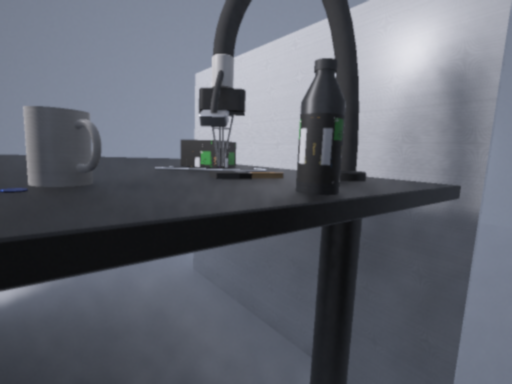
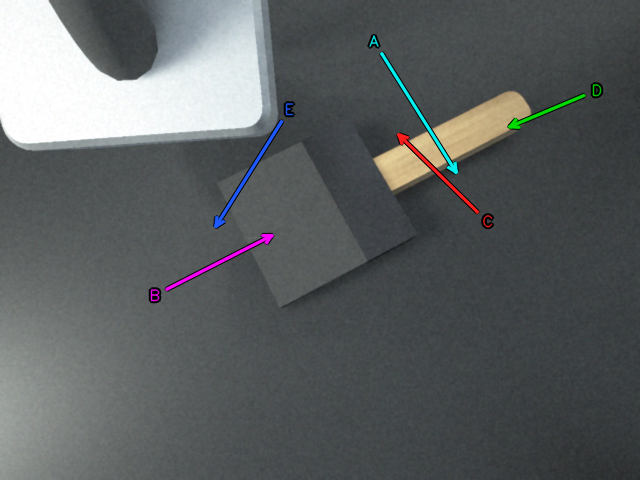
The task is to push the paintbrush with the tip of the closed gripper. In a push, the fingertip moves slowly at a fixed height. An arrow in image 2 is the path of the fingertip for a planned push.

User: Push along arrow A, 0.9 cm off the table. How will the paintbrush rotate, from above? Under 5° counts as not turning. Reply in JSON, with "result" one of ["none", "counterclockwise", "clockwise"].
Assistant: {"result": "clockwise"}

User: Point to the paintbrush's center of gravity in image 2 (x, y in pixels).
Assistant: (358, 190)
